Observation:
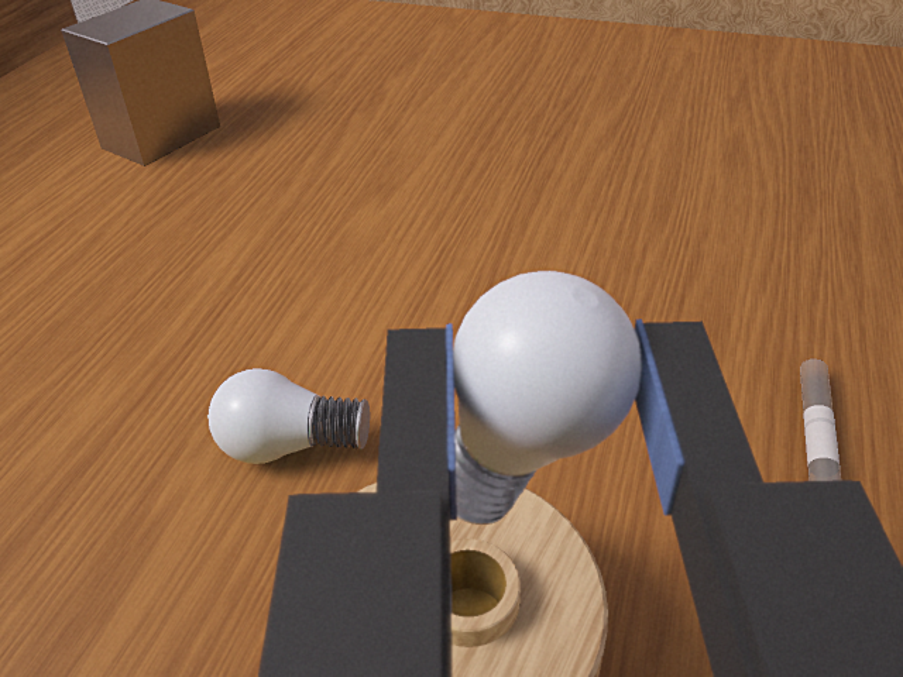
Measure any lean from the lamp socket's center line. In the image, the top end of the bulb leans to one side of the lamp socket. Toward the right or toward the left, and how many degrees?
Toward the right, 20.1°
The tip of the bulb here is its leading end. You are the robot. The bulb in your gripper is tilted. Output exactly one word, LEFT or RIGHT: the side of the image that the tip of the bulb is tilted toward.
LEFT
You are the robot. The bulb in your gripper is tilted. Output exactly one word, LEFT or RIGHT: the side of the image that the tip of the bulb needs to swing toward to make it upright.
RIGHT
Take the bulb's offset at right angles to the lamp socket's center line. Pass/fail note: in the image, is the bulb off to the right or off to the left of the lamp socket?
Off to the right
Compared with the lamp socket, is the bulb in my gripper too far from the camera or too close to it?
It's too close to the camera.
